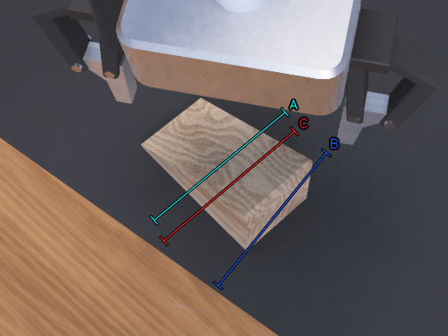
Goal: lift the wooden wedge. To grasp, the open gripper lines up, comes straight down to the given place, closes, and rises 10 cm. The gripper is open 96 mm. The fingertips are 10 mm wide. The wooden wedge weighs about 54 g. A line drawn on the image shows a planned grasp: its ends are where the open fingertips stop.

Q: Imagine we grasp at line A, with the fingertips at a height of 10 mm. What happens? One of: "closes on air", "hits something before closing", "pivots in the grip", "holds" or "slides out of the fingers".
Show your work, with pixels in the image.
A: Open fingertips: (154, 220) and (285, 112)
Way in: clear.
The fingers overlap it by 15 mm from their tips.
Width at the pads: 44 mm
Once gripped, the pads press on it head-on.
Weight: about 54 g
Center of mass: (237, 174), 12 mm horizontally from the middle of where it's gripped
The pads can hold that.
Answer: holds
